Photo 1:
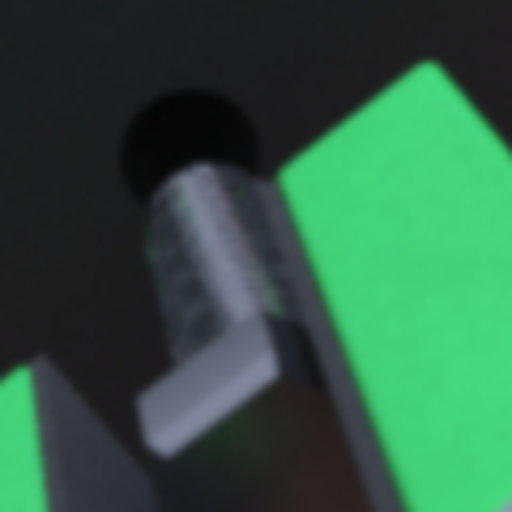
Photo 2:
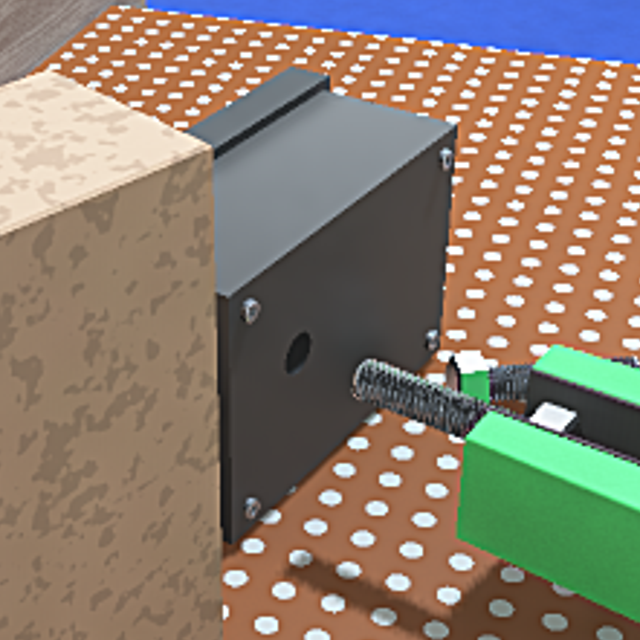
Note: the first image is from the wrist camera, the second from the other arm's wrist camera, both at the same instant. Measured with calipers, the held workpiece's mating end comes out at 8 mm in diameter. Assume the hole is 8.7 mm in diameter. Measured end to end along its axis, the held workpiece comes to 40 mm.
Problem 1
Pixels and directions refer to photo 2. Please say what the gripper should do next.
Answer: It's lined up and straight, so slide it straight in.
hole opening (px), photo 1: [190, 156]
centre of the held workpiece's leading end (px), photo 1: [212, 228]
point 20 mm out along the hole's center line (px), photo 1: [222, 261]
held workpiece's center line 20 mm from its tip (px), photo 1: [248, 350]
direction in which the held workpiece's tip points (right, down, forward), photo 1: [0.00, -0.35, 0.94]
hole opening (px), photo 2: [298, 353]
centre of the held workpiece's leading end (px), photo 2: [362, 378]
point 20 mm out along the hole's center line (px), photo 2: [391, 388]
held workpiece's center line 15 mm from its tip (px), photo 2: [435, 405]
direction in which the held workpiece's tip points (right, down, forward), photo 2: [-0.78, -0.31, 0.54]
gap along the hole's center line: 14 mm
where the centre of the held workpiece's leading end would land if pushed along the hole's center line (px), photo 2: [298, 354]
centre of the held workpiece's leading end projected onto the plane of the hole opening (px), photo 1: [190, 157]
